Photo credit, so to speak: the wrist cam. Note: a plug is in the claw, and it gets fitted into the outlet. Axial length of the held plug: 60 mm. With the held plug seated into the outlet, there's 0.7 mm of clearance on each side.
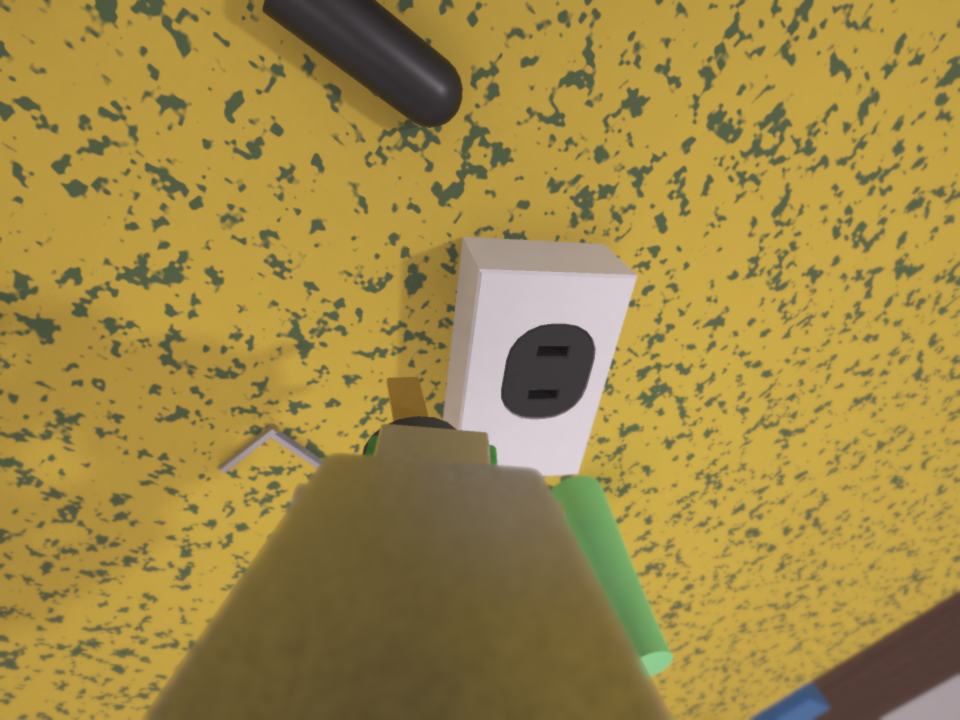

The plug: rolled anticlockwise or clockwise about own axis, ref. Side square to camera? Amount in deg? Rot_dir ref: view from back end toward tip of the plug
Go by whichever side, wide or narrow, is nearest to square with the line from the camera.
11° clockwise

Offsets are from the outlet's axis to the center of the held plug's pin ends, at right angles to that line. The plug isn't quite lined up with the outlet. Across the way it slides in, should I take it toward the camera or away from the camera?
away

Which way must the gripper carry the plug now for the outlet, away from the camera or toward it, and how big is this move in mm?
Away from the camera, 14.6 mm.
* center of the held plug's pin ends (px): x=400, y=404
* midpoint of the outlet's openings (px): x=548, y=374
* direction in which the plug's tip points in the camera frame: [-0.24, -0.54, 0.81]
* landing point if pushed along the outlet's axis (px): x=396, y=373
